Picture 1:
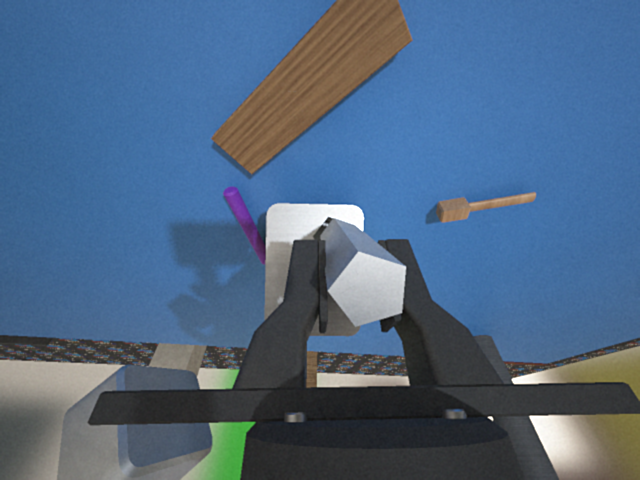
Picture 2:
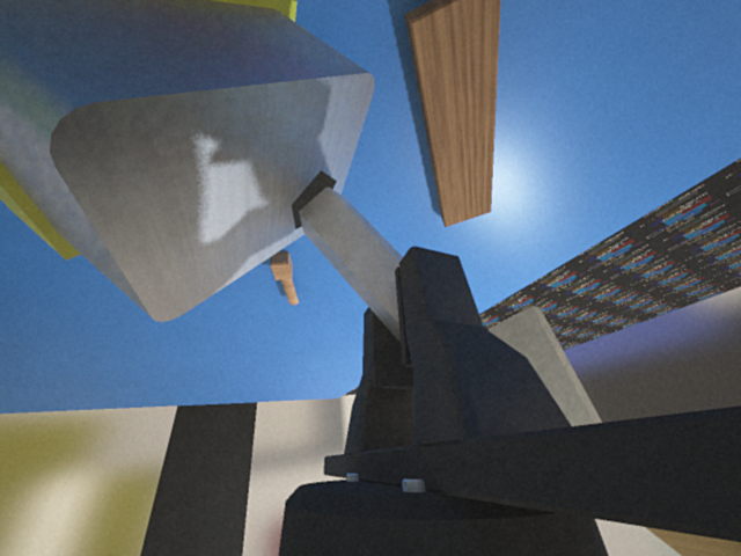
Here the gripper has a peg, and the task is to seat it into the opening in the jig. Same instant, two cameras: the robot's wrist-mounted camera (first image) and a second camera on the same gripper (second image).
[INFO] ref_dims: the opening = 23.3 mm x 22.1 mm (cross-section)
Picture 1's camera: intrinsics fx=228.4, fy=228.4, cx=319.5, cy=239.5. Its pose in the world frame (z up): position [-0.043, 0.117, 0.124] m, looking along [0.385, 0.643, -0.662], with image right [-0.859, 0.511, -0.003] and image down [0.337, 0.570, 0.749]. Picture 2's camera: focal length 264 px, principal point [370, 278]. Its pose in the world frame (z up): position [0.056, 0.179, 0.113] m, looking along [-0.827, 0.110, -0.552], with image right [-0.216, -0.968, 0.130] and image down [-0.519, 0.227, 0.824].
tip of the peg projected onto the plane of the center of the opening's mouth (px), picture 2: [314, 205]
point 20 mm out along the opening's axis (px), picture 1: [337, 236]
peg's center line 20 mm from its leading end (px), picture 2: [357, 249]
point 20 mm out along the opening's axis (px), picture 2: [359, 235]
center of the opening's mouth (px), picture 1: [334, 237]
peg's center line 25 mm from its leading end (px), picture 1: [345, 246]

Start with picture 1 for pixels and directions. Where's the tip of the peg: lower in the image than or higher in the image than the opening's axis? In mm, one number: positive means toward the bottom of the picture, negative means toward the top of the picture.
-1
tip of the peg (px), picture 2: [321, 210]

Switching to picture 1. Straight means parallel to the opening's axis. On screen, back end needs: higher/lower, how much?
Higher, 12°

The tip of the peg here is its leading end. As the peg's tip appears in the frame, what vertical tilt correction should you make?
Tip tilted down
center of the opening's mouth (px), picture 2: [314, 200]

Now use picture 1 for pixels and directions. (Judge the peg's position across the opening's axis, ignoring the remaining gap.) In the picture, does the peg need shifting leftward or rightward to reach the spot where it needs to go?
It needs shifting leftward.

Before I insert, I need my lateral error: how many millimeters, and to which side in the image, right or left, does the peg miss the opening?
2 mm, right
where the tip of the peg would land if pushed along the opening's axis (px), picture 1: [338, 235]
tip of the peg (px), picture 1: [339, 235]
